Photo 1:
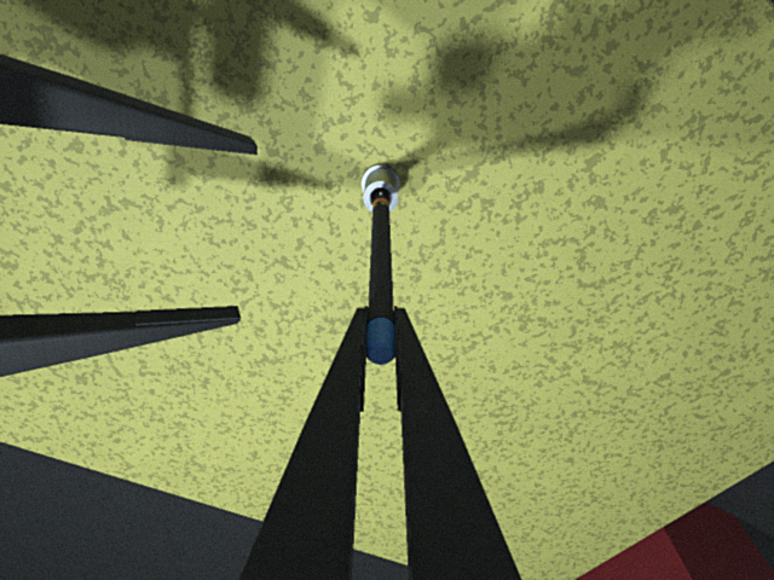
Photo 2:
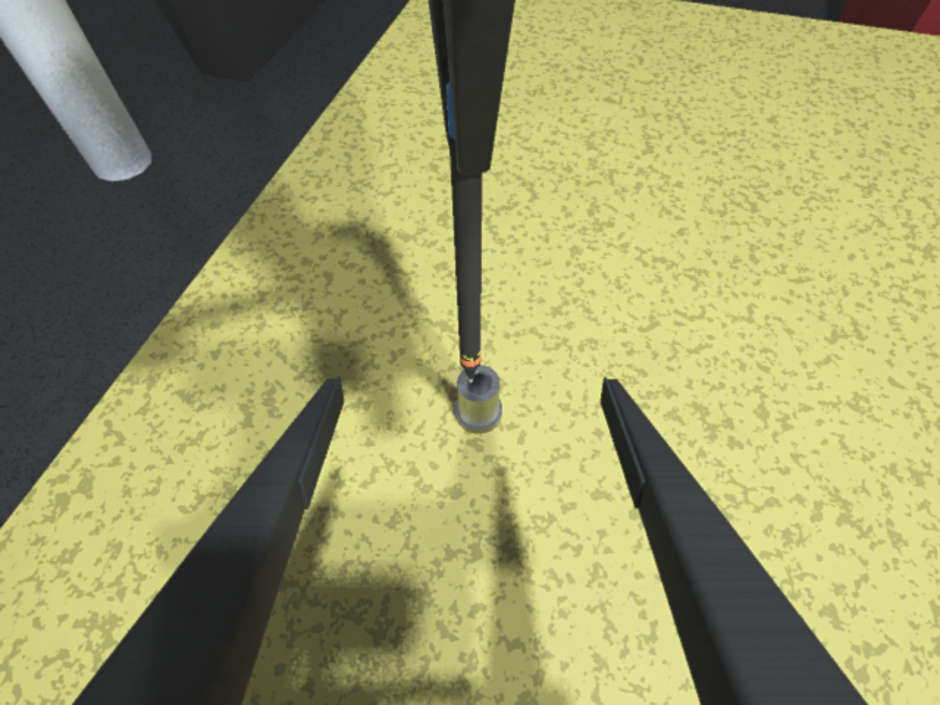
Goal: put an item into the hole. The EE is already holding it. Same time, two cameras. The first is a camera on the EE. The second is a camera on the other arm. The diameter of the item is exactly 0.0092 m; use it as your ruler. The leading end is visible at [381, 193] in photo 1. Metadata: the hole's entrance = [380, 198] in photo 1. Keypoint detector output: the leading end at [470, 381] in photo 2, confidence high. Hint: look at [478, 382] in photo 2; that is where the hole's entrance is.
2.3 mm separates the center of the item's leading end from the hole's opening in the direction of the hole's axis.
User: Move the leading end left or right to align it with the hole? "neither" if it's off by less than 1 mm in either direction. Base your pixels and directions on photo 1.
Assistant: neither
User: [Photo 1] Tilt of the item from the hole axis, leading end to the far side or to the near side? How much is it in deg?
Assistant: 0°
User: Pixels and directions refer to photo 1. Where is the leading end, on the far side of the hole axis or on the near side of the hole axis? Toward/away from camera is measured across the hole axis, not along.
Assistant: Near side
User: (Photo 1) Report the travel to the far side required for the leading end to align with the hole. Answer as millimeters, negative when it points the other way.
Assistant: 3.8
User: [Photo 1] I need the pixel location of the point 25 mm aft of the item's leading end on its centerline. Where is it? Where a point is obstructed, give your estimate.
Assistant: [381, 209]
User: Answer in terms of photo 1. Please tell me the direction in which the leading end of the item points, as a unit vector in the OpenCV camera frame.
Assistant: [-0.01, -0.53, 0.85]
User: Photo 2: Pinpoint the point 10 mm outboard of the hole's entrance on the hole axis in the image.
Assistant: [478, 371]
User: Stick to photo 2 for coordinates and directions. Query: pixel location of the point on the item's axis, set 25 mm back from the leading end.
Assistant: [470, 352]
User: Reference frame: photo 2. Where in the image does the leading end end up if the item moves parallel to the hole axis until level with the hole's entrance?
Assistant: [470, 384]
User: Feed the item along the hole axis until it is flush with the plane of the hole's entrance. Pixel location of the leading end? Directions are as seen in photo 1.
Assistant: [381, 192]
